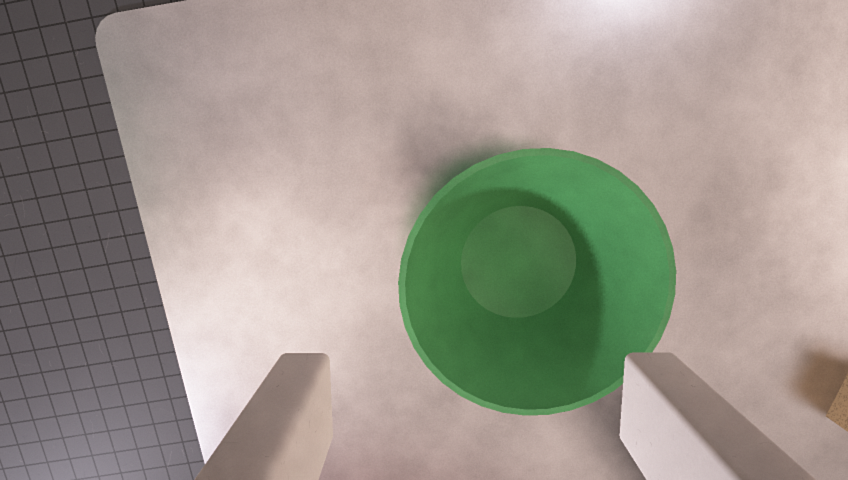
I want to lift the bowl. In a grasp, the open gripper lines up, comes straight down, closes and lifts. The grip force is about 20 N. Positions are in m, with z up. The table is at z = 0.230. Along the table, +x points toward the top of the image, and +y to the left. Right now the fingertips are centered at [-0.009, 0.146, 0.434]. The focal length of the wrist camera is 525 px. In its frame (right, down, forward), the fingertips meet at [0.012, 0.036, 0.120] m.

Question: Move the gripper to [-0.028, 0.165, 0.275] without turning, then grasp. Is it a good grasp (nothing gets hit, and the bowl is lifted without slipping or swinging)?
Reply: No

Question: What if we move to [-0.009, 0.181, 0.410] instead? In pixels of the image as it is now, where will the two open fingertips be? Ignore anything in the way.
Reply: [221, 351] and [459, 351]

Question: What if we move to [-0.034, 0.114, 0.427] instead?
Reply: [466, 477] and [730, 477]

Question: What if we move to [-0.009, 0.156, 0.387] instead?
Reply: [328, 324] and [535, 323]

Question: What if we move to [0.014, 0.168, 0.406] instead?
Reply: [266, 268] and [506, 267]
